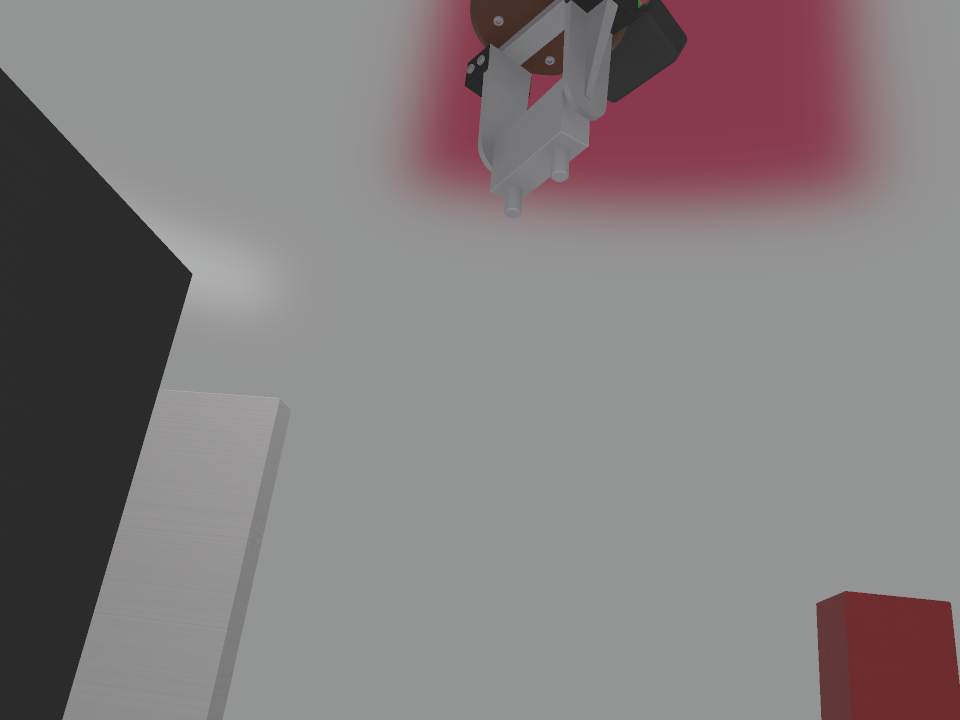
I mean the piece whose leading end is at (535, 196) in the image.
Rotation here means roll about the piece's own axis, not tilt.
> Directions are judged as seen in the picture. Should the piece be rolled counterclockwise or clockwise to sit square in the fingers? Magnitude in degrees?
clockwise, 6 deg
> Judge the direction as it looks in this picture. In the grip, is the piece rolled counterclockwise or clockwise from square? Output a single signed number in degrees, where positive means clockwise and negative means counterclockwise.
-6
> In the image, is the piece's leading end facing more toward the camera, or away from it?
toward
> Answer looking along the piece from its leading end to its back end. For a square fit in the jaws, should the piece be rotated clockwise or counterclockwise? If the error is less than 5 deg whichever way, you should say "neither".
clockwise
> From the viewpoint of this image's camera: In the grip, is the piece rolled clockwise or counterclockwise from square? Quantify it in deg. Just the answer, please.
counterclockwise, 6 deg
